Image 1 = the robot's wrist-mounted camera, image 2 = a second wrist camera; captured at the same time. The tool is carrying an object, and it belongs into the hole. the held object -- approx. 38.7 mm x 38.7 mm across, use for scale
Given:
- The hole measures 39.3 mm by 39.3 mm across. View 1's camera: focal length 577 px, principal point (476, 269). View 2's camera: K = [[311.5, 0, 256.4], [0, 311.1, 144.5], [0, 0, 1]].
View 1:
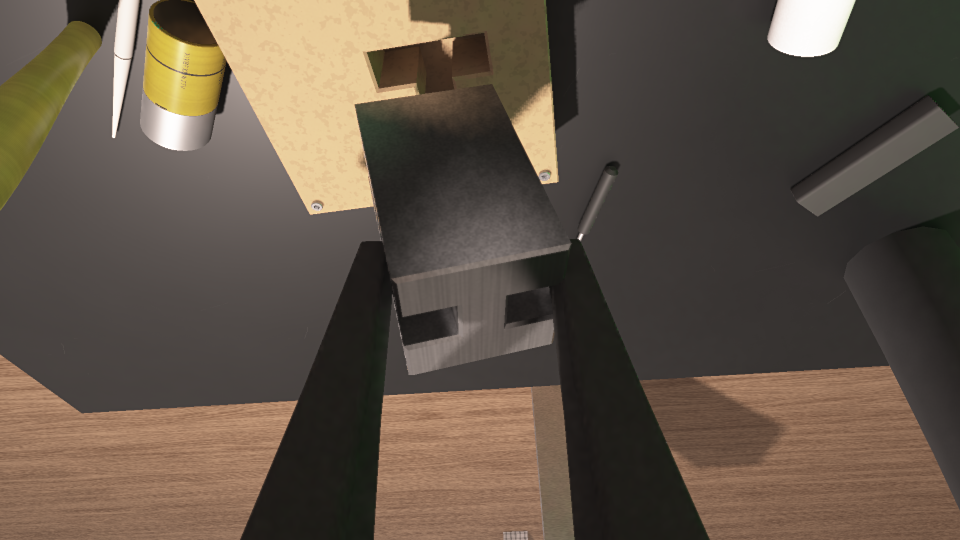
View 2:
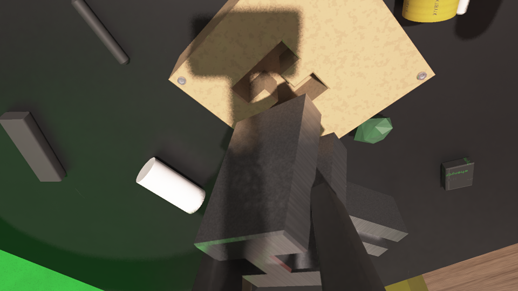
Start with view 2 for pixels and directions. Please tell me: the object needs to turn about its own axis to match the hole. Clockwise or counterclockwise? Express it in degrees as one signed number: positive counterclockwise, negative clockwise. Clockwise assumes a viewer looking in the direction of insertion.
9

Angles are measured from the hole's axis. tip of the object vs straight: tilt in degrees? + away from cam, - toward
-7°

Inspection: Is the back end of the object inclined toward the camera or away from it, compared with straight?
The back end is inclined 7° away from the camera.

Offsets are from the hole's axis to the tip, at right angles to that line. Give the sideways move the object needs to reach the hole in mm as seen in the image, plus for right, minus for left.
-4 mm

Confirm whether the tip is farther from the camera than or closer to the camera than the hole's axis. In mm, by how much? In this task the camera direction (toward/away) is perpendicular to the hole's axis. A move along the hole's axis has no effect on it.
farther, 5 mm

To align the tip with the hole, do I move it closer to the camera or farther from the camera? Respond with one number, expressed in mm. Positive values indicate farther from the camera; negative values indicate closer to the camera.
-5

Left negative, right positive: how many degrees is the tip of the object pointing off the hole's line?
12°

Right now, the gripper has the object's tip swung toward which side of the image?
Right

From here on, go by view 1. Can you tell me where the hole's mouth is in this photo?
(437, 95)

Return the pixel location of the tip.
(428, 148)

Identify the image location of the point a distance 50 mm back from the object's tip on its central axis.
(468, 271)

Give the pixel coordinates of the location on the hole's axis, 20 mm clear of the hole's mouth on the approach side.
(435, 130)

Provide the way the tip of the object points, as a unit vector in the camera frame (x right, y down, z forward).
[-0.25, -0.74, 0.62]

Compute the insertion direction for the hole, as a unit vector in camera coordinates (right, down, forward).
[-0.01, -0.77, 0.64]

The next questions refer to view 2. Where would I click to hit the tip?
(291, 134)

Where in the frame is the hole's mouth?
(279, 89)

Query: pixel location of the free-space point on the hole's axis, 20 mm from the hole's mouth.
(281, 108)

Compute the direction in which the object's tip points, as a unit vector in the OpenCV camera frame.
[0.20, -0.73, 0.65]

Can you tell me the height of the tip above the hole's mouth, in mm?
37 mm

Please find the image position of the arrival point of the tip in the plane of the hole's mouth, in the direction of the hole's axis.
(287, 95)

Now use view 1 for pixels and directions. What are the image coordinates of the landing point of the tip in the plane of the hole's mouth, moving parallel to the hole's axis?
(432, 80)
